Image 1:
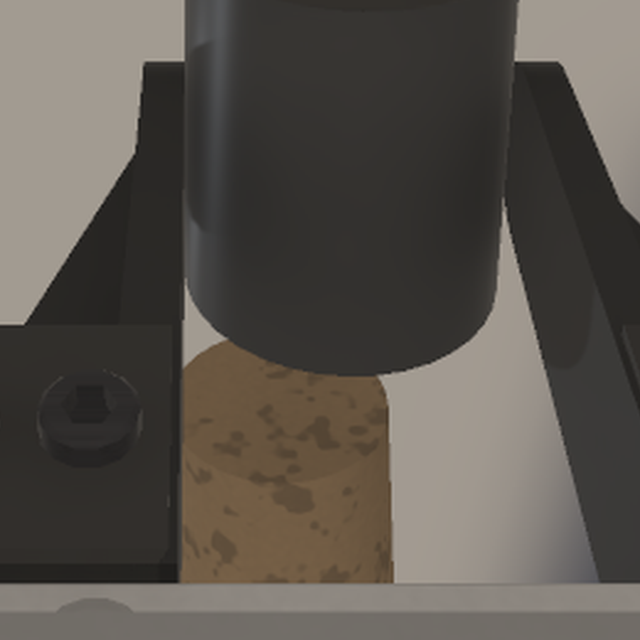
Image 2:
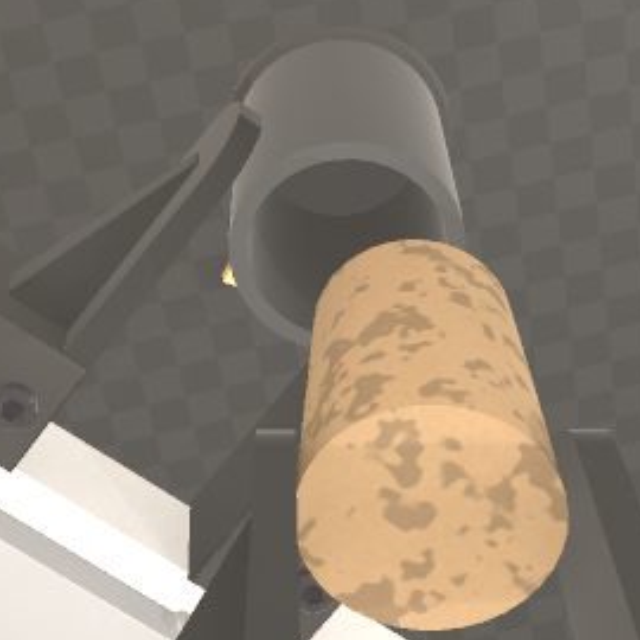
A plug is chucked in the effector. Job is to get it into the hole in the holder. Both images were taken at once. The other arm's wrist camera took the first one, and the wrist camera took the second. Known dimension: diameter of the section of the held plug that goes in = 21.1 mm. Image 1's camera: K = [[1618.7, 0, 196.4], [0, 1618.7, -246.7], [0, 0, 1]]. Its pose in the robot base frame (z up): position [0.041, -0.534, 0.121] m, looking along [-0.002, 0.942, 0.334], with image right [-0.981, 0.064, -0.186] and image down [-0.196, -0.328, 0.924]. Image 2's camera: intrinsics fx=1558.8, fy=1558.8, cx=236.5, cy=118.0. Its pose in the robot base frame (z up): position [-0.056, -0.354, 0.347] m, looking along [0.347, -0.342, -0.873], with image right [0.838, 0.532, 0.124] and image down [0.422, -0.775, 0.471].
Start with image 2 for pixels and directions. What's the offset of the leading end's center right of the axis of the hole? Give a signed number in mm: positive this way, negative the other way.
6.0

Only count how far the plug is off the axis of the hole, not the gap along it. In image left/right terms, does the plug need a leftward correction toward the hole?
Yes

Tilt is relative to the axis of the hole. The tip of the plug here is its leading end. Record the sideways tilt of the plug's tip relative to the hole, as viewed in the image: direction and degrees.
Right, 1.6°

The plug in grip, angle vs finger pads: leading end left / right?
right

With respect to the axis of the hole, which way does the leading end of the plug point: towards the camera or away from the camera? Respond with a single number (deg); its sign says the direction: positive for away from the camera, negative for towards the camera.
0.2
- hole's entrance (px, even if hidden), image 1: (339, 269)
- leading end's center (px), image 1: (278, 402)
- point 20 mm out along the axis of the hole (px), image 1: (332, 458)
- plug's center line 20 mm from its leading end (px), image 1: (279, 576)
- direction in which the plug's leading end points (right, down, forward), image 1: [-0.02, -0.95, -0.31]
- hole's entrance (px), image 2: (347, 250)
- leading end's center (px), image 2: (412, 327)
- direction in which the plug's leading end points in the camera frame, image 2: [0.06, -0.38, 0.92]
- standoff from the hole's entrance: 17.2 mm
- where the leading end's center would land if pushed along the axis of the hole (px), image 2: (401, 248)
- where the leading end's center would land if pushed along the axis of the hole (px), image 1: (282, 242)

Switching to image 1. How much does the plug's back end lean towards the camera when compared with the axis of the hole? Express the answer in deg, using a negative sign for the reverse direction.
0.8

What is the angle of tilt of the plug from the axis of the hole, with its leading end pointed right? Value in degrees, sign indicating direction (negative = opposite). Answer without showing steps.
-1.4
